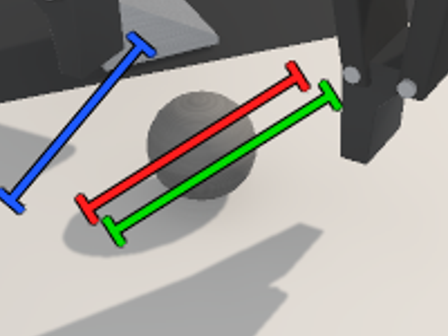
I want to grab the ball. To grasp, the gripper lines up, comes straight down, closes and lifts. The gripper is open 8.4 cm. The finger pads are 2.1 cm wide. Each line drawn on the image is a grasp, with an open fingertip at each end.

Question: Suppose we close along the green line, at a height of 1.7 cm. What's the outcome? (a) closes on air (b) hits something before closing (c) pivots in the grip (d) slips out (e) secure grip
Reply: e
